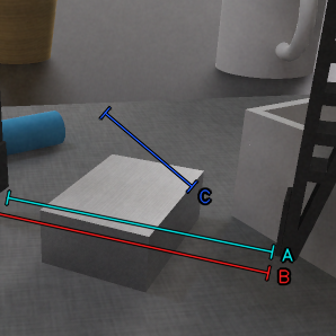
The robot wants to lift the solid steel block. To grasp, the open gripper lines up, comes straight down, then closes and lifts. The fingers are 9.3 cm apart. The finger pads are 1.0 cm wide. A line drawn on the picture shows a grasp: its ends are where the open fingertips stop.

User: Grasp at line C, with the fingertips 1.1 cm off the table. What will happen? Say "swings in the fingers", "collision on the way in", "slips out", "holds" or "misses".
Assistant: collision on the way in
